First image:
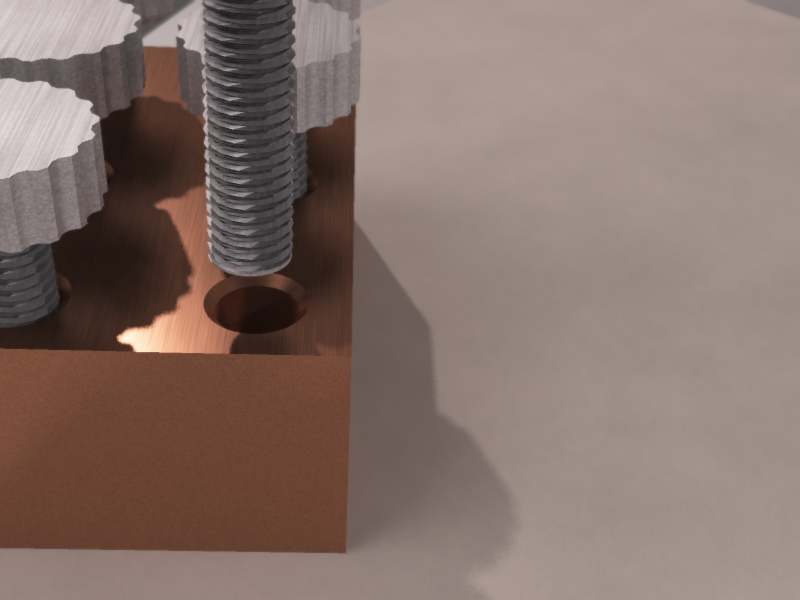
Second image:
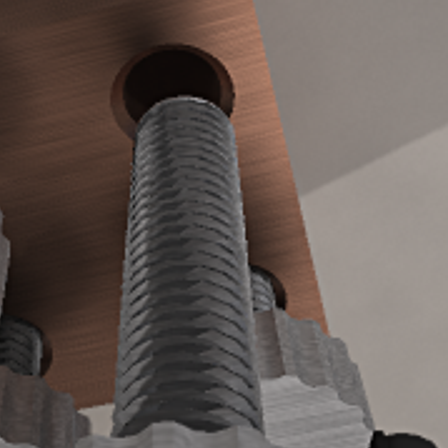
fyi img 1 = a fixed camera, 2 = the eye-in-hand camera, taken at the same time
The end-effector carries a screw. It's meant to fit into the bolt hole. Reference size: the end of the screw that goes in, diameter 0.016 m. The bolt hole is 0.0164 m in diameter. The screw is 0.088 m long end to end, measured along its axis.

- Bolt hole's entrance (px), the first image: (256, 301)
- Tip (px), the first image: (250, 256)
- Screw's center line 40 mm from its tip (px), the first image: (248, 53)
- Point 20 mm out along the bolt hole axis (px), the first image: (253, 214)
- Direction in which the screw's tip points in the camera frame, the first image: [-0.06, 0.83, 0.55]
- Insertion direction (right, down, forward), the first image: [-0.05, 0.81, 0.59]
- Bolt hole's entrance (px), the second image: (172, 99)
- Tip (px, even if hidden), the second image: (184, 138)
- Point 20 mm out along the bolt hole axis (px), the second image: (178, 167)
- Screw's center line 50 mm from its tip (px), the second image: (187, 377)
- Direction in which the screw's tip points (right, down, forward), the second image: [0.05, -0.52, 0.86]
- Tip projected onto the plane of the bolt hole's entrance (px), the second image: (180, 101)
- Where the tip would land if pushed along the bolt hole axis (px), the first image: (252, 305)
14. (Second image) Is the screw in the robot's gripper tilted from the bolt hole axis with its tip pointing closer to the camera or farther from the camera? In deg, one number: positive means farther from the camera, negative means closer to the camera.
0
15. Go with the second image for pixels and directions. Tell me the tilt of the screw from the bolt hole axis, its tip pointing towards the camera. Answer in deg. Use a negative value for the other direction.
0
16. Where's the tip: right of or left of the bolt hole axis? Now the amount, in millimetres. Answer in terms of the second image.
Right, 1.3 mm
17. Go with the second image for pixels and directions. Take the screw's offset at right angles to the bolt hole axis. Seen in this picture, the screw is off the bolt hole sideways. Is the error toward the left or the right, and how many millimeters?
Toward the right, 1.3 mm
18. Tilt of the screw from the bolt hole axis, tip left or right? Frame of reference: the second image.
Right
